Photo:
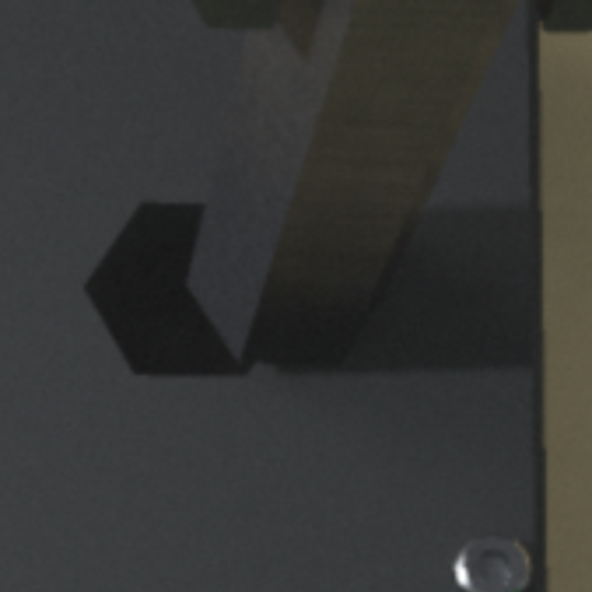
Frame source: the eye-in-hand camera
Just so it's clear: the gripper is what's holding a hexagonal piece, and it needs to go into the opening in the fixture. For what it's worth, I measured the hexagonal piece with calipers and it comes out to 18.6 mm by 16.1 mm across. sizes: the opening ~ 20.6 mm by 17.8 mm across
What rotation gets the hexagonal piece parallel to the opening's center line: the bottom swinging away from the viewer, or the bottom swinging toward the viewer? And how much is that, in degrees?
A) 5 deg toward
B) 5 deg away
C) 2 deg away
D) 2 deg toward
B
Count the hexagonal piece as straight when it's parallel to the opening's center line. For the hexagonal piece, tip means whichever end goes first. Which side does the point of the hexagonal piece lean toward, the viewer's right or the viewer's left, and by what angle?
The viewer's left, 4°
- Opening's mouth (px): [192, 288]
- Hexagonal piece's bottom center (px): [286, 287]
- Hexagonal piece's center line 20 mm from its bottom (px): [340, 133]
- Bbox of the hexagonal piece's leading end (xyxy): [192, 211, 381, 365]
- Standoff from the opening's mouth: 0.12 cm
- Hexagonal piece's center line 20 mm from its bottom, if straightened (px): [317, 149]
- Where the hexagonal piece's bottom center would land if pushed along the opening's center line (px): [285, 294]
